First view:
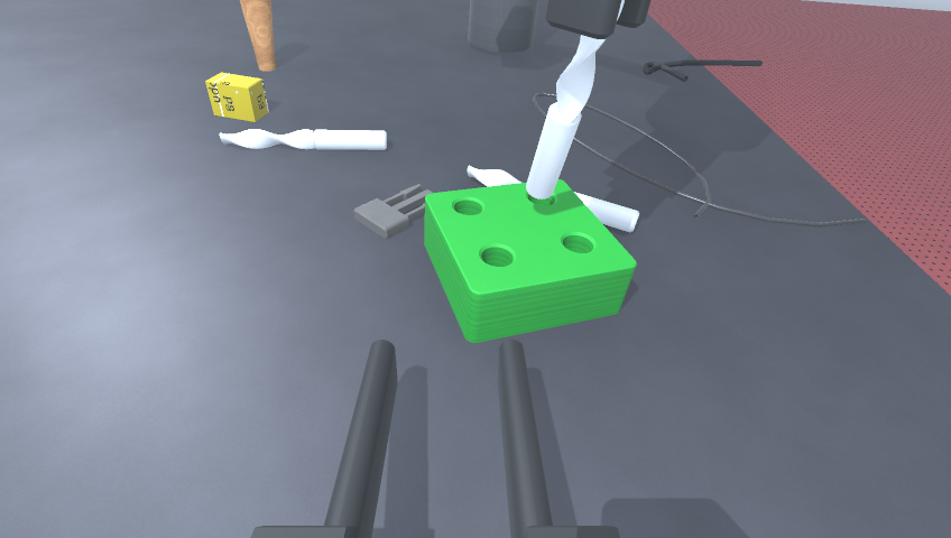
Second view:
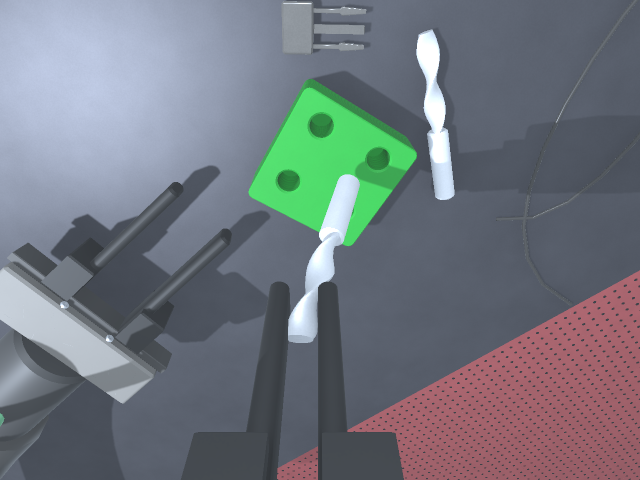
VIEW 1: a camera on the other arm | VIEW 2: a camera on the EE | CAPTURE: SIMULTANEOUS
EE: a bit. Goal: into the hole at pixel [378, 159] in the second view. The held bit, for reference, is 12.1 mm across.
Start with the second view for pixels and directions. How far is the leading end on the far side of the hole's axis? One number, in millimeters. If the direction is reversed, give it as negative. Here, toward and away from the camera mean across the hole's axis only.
2.2

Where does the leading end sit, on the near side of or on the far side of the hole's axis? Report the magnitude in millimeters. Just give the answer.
2.2 mm to the far side

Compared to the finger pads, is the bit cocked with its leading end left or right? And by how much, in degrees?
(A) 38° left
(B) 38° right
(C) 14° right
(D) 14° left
C

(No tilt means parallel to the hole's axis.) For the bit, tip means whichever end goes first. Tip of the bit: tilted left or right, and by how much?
Right by 18°

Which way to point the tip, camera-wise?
Away from the camera.
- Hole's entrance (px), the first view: [541, 196]
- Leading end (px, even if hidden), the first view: [539, 189]
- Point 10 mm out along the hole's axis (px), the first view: [545, 178]
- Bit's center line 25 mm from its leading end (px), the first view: [552, 149]
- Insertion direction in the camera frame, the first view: [-0.07, 0.76, 0.65]
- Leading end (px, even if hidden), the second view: [349, 182]
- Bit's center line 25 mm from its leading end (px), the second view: [339, 211]
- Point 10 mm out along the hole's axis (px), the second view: [381, 166]
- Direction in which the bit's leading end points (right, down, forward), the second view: [0.24, -0.67, 0.70]
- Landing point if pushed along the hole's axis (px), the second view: [347, 172]
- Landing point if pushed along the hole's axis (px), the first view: [534, 217]
